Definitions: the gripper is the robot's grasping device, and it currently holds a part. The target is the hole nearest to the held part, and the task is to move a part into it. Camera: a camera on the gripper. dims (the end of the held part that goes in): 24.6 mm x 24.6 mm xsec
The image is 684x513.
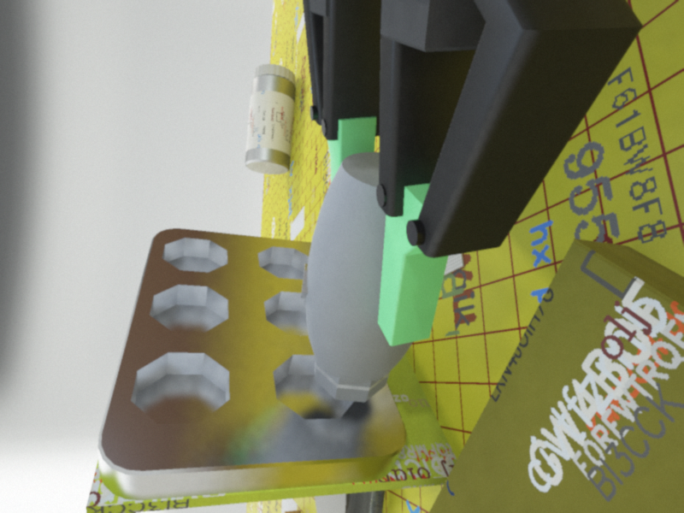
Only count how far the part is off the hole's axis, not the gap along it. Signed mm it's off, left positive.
-10 mm
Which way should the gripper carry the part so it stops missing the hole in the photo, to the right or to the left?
It should carry it to the left.
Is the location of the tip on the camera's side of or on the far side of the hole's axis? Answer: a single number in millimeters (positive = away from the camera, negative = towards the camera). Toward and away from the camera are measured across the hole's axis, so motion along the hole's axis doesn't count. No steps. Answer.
6
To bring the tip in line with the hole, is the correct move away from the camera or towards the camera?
towards
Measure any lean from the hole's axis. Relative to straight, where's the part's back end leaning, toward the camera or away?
It's leaning toward the camera.
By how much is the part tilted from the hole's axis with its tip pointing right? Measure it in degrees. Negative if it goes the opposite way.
5
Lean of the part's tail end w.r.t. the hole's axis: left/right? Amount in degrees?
left, 5°
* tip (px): (349, 373)
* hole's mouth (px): (314, 384)
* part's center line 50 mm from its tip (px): (375, 256)
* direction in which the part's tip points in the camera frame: [-0.14, 0.82, 0.56]
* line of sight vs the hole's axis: 44°
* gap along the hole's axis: 5 mm
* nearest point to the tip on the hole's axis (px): (318, 374)
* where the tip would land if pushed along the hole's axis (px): (345, 383)
